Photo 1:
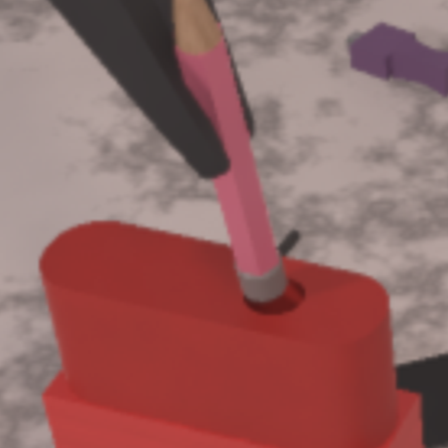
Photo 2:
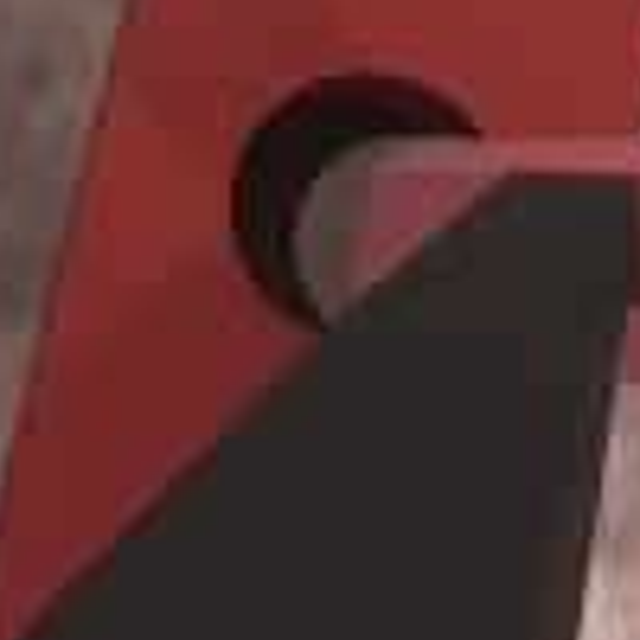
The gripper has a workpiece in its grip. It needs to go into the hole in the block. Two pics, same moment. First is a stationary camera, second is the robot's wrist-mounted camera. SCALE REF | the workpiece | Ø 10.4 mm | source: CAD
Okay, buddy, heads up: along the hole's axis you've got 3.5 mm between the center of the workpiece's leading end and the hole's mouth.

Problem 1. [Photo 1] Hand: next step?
Swing the workpiece's tail end 5 degrees to the right and 14 degrees further from the camera, pivoting on its leading end. Move the workpiece 1.9 mm to the right. Then push it straight in.
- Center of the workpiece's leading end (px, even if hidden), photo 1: [264, 285]
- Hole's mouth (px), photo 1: [274, 295]
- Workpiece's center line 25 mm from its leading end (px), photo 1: [245, 213]
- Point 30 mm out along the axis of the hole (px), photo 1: [260, 186]
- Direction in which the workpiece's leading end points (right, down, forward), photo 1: [0.02, 0.51, 0.86]
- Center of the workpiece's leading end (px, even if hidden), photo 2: [388, 241]
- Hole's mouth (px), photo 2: [367, 207]
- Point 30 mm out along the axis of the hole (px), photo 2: [413, 205]
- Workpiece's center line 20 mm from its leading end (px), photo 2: [528, 250]
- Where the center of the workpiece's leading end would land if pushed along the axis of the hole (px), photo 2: [383, 240]
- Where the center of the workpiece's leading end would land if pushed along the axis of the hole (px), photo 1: [266, 297]
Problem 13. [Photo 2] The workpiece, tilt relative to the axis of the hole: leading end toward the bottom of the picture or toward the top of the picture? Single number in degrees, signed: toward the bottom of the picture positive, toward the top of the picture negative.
-1
